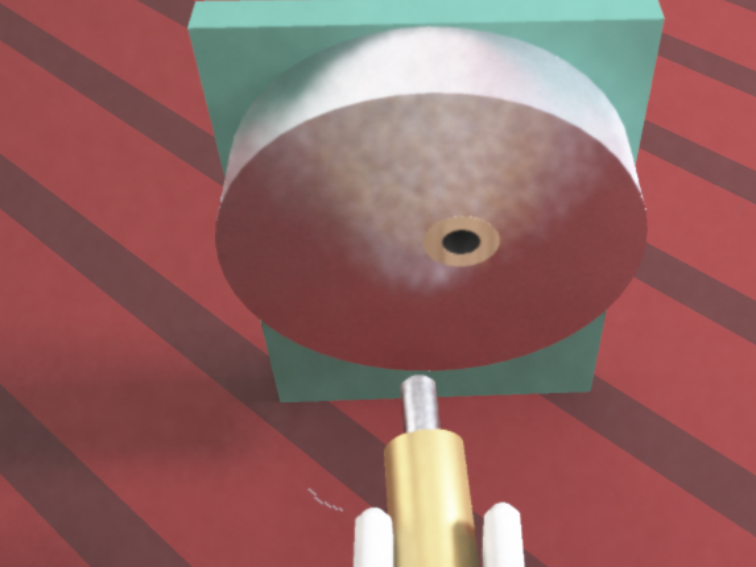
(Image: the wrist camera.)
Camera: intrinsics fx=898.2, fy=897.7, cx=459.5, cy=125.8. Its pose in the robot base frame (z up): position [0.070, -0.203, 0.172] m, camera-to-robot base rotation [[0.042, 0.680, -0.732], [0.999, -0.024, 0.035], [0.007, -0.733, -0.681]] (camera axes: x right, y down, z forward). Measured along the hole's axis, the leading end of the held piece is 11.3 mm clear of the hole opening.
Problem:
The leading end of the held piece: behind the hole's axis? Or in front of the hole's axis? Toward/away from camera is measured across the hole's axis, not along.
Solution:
Behind
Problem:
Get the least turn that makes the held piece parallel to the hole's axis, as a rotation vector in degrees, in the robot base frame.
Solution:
[0, -1, -5]
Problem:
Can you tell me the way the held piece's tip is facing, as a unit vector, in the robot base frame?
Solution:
[-1.00, -0.08, 0.02]
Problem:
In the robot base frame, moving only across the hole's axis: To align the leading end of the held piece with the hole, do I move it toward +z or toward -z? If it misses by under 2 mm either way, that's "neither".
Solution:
+z
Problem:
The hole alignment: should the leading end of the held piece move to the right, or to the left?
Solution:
Right
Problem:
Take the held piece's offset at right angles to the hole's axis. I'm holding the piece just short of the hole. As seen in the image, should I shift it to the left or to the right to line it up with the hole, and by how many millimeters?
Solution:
To the right, 7 mm
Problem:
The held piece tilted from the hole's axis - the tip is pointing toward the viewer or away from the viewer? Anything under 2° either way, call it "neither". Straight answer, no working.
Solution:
neither
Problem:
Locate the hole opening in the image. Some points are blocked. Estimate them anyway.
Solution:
(461, 242)
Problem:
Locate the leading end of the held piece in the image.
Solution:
(417, 381)
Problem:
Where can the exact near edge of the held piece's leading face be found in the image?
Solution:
(416, 375)
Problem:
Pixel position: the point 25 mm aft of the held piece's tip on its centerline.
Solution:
(433, 547)
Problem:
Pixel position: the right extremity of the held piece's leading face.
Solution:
(429, 380)
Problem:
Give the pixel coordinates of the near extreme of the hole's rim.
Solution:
(461, 229)
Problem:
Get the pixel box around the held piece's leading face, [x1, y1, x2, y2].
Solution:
[404, 374, 429, 387]
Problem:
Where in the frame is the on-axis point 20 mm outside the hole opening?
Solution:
(467, 358)
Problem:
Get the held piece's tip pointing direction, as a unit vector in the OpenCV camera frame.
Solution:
[-0.12, -0.69, 0.71]
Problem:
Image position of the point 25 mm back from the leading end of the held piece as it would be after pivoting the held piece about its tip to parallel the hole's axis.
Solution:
(418, 546)
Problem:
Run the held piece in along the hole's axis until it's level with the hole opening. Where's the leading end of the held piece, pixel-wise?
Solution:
(416, 320)
